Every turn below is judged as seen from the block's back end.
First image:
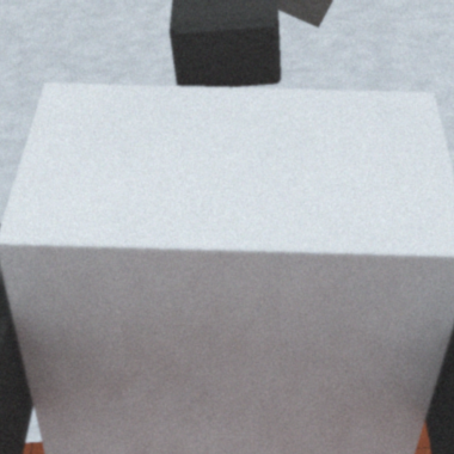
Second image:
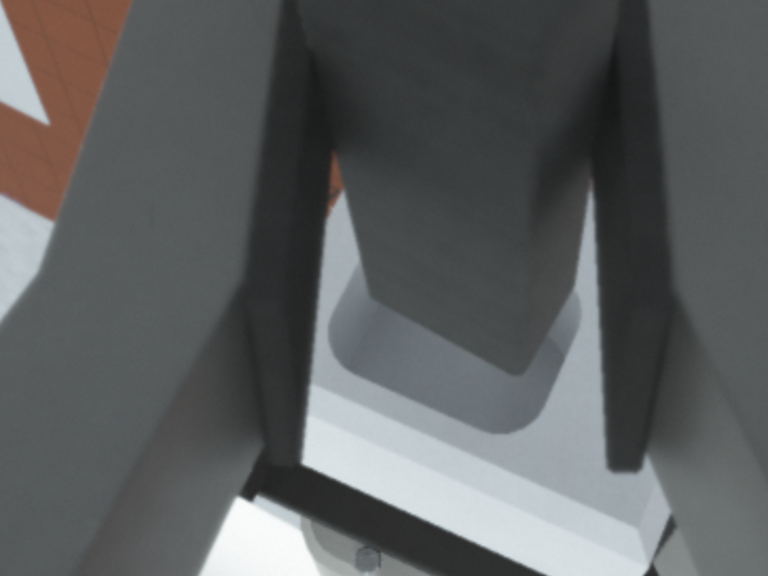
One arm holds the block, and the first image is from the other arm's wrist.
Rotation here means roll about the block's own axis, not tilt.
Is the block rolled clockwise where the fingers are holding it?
Yes
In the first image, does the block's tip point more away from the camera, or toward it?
Toward
